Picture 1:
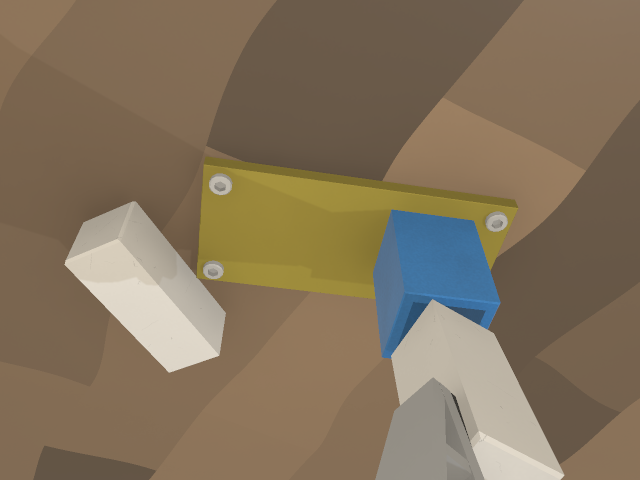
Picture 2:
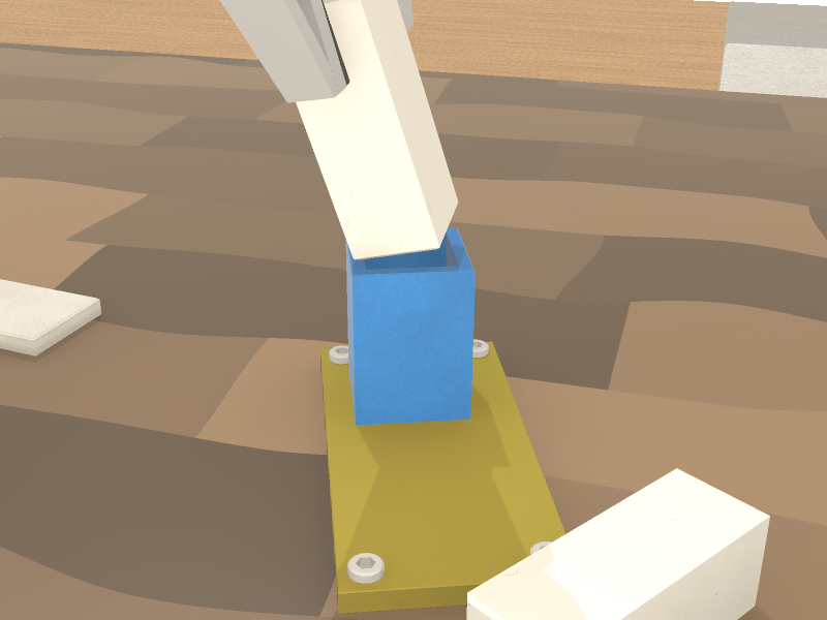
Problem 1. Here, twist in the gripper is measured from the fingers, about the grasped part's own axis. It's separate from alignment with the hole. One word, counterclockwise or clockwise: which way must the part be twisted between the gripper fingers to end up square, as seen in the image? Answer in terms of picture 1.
clockwise
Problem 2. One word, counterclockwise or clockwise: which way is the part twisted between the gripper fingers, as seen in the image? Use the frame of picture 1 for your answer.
counterclockwise
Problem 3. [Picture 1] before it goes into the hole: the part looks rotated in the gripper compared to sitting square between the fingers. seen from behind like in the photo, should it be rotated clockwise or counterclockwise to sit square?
clockwise
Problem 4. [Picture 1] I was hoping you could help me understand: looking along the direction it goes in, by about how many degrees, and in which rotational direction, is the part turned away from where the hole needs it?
21° clockwise
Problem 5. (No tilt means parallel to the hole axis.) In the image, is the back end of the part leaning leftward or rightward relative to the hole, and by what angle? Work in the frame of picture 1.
Rightward, 4°
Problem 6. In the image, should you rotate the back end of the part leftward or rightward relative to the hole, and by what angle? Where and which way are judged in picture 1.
Leftward, 4°
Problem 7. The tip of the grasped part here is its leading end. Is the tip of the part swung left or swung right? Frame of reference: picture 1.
It's swung left.
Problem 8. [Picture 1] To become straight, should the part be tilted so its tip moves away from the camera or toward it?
It should be tilted so its tip moves toward the camera.
